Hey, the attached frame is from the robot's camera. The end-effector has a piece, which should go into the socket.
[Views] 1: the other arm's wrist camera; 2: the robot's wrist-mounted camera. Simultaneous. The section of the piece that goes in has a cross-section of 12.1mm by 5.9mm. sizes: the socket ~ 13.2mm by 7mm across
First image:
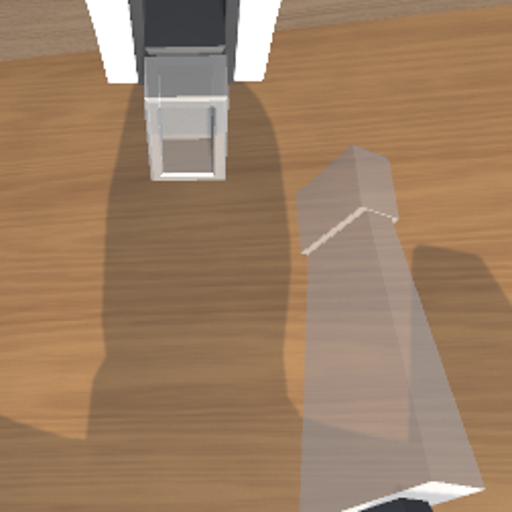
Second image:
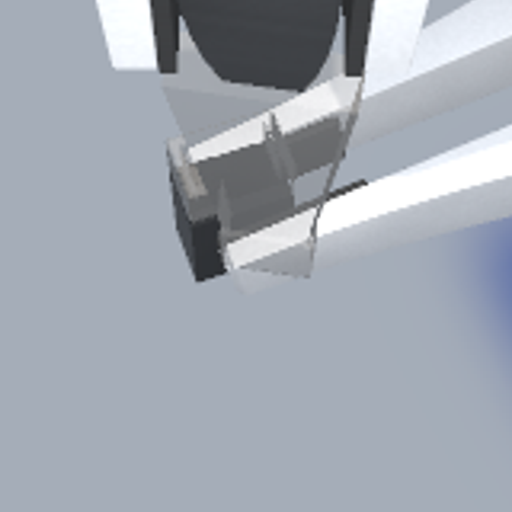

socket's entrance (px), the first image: (187, 143)
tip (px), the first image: (340, 175)
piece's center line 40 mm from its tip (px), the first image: (381, 477)
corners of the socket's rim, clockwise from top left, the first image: (158, 109), (214, 108), (212, 173), (163, 175)
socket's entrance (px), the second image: (230, 151)
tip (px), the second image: (269, 253)
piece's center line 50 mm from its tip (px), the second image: (264, 32)
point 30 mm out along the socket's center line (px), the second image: (225, 25)
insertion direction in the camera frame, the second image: [-0.01, 0.39, 0.92]
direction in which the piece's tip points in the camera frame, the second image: [0.01, 0.39, 0.92]
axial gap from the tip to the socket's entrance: 5.0 mm
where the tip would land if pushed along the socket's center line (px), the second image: (269, 269)
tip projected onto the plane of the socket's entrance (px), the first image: (336, 146)
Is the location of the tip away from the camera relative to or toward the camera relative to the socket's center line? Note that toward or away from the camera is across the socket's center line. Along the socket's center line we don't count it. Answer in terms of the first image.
away
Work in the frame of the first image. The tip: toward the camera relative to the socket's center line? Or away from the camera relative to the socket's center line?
away
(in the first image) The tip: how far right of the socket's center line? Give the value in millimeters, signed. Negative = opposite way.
19.7
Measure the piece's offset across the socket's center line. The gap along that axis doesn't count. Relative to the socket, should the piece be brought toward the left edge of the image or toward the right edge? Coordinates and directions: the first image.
It should be brought toward the left edge.
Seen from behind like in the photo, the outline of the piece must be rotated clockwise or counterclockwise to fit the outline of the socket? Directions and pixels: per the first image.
counterclockwise
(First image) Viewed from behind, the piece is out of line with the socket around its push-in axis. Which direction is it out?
Clockwise
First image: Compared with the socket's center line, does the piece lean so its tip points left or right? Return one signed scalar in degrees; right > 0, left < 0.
0
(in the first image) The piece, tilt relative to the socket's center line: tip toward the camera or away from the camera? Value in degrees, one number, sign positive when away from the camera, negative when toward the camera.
-1
